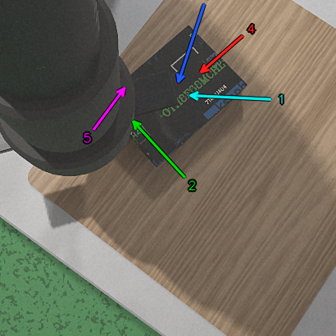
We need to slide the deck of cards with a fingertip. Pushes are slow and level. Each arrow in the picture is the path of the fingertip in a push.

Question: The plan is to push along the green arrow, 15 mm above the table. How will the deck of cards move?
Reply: It slides, and turns clockwise by about 40° (seen from above).
